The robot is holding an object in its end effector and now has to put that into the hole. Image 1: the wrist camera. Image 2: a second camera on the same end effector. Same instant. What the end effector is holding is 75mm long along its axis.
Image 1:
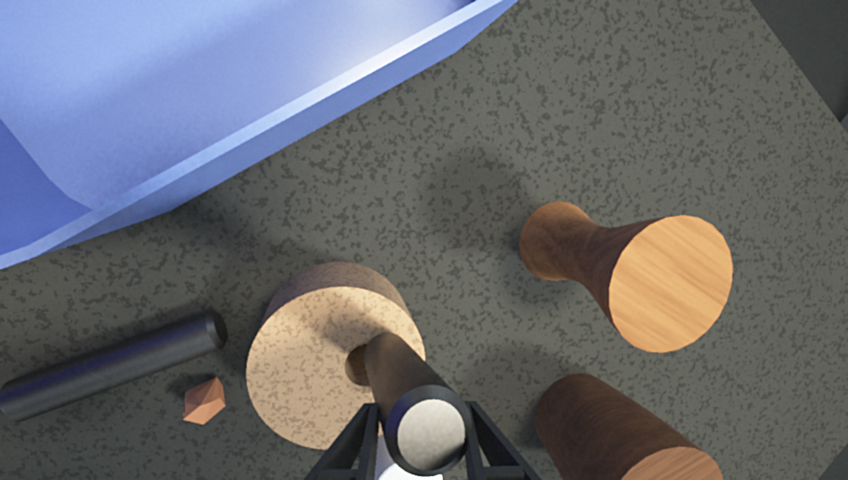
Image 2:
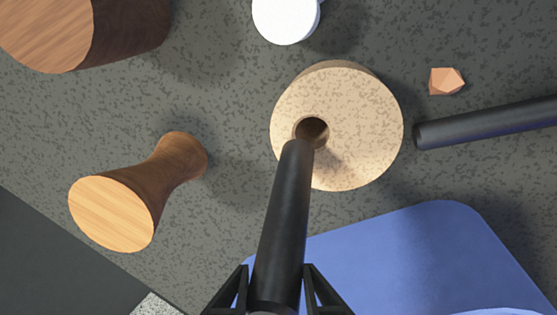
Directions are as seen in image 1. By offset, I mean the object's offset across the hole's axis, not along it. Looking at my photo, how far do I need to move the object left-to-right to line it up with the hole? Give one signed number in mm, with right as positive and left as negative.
-6.8 mm
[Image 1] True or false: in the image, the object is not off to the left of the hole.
True
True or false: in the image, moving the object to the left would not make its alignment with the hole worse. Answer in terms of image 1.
True
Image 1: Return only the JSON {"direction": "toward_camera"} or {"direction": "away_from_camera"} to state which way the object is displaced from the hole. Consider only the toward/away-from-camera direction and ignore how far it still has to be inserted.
{"direction": "toward_camera"}
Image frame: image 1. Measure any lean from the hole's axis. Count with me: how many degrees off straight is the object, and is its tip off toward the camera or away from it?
16 degrees, away from the camera.
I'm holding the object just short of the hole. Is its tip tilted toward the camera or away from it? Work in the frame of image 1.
Away from the camera.
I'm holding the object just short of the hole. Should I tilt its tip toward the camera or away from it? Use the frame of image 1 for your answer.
Toward the camera.
